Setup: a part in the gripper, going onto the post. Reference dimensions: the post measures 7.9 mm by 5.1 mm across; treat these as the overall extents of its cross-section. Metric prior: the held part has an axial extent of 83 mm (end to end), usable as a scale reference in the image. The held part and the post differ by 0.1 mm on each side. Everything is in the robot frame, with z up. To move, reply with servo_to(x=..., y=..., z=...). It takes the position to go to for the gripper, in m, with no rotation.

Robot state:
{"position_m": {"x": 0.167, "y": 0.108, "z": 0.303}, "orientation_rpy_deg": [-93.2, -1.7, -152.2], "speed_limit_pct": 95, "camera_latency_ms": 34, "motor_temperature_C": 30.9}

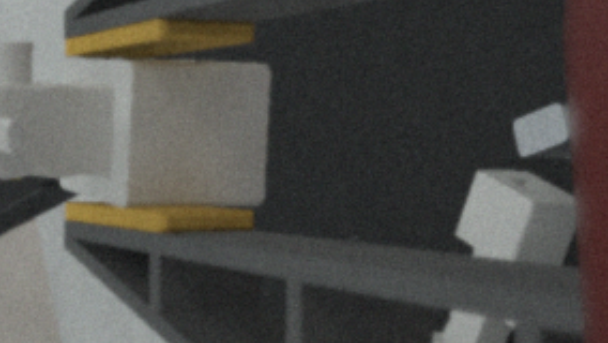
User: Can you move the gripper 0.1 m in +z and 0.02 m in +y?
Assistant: servo_to(x=0.167, y=0.128, z=0.403)

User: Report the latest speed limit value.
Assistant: 95%
